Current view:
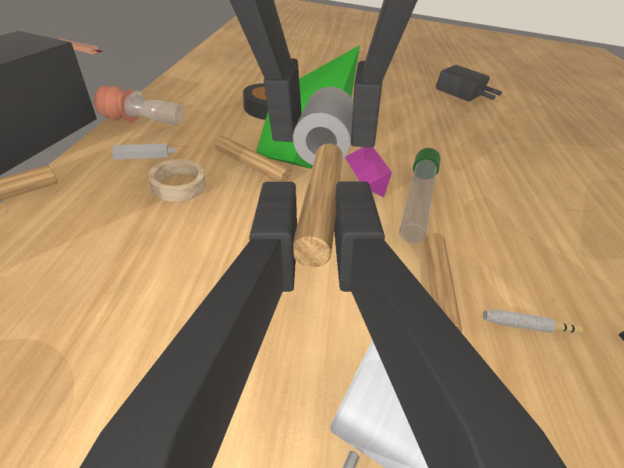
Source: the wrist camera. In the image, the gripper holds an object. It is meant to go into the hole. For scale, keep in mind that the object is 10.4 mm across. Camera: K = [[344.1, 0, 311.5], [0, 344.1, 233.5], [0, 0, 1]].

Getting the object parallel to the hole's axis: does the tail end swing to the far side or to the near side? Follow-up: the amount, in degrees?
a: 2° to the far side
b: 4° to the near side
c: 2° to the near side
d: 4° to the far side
d
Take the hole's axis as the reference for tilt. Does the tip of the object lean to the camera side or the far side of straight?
It leans to the far side, by 4°.
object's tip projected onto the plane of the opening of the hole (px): (333, 142)
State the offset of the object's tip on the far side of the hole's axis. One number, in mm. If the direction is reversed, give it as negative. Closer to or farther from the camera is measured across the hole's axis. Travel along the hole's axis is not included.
-1
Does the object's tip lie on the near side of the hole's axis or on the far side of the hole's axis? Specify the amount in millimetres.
near side, 1 mm
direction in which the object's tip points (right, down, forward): [0.12, -0.62, 0.78]
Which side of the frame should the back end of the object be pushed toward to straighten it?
Left
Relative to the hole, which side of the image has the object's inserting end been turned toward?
Left
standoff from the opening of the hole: 11 mm
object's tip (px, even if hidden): (329, 155)
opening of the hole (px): (321, 141)
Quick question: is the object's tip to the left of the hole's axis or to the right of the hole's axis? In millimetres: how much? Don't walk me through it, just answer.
right, 5 mm
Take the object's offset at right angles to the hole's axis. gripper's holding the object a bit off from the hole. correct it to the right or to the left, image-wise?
to the left
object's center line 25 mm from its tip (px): (323, 189)
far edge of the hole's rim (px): (317, 155)
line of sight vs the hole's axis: 28°
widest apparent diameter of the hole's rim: 32 px
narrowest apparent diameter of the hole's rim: 29 px
